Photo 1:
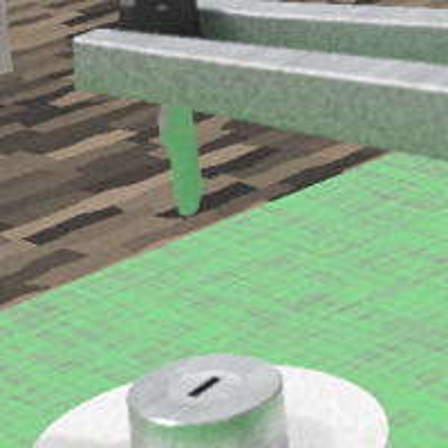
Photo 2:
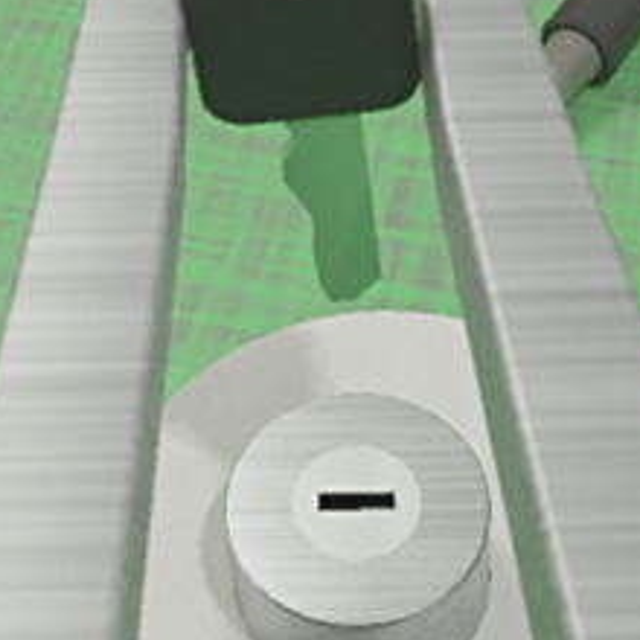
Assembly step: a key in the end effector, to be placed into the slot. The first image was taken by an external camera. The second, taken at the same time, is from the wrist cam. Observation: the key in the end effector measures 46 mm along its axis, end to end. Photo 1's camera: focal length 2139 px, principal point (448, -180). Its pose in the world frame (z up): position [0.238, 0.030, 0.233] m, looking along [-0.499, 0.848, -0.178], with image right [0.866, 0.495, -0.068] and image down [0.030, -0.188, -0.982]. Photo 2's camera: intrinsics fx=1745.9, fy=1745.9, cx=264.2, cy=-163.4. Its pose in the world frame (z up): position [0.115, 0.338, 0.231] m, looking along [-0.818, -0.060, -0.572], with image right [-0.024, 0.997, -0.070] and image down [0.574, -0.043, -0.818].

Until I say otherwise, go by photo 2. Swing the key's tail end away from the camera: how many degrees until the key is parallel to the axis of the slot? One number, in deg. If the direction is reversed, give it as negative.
-1
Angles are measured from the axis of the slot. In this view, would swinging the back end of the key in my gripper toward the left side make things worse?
Yes
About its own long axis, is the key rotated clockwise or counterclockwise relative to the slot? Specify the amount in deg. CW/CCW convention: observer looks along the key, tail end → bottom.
Counterclockwise, 3°
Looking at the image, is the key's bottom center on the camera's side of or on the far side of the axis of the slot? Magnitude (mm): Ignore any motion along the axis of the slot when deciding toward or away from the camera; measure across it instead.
Camera's side, 0.1 mm
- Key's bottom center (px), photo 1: (188, 212)
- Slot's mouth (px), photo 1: (204, 386)
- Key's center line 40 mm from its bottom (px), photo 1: (158, 10)
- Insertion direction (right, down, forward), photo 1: [0.07, 0.98, 0.18]
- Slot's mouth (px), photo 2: (356, 501)
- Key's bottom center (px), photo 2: (342, 293)
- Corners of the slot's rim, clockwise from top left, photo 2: (316, 492), (396, 491), (396, 510), (316, 512)
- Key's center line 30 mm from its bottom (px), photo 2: (308, 70)
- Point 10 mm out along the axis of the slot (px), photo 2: (352, 446)
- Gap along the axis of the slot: 35.1 mm
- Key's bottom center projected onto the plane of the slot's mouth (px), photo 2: (356, 502)
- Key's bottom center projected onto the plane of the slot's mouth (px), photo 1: (205, 387)
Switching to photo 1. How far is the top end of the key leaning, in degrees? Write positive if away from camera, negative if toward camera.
-2°
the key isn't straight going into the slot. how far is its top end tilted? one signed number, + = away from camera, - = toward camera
-2°
